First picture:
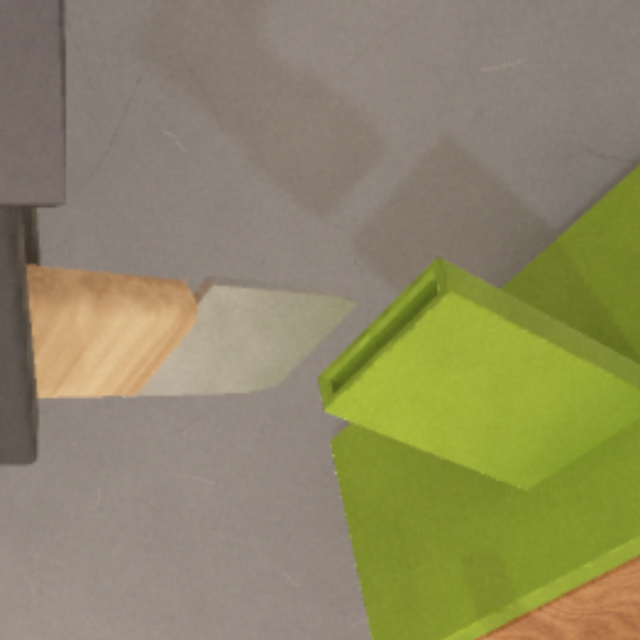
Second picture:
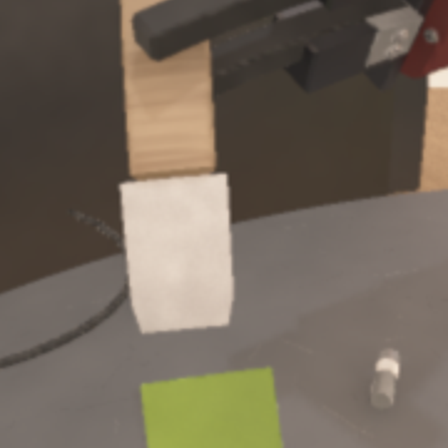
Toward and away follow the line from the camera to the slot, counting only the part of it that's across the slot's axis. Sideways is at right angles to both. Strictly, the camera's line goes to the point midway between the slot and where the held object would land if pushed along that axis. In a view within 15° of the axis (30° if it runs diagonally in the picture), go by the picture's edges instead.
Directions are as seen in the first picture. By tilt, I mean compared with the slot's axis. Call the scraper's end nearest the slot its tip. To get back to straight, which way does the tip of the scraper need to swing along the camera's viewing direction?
Toward the camera

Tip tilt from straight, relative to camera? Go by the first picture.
24° away from the camera.

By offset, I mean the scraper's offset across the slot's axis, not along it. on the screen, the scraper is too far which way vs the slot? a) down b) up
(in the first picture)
a

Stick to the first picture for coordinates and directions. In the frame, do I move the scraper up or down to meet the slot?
up

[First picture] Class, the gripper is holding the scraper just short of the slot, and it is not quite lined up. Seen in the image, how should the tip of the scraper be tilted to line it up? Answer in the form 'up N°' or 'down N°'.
down 12°

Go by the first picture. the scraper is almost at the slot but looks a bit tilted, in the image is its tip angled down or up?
its tip is angled up.
